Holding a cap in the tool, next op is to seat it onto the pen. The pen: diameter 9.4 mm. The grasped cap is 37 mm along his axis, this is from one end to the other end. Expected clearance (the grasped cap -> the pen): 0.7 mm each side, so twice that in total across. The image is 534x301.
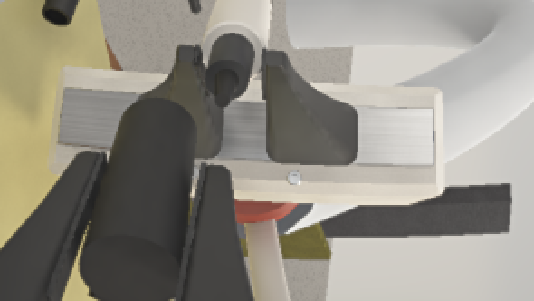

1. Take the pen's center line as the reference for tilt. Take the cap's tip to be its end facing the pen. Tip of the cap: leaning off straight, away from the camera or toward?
Toward
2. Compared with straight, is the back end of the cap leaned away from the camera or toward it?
Away from the camera
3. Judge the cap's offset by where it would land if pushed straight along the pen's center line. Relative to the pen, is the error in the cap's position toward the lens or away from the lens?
Away from the lens
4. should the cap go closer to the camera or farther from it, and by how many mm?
closer to the camera, 10 mm
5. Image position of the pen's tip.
[222, 100]
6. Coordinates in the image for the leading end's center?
[158, 131]
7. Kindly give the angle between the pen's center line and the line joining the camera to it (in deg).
26 degrees
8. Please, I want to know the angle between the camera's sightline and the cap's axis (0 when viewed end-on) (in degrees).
33 degrees
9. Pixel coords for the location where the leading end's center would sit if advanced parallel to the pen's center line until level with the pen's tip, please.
[159, 129]
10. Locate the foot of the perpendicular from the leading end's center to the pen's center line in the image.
[221, 102]
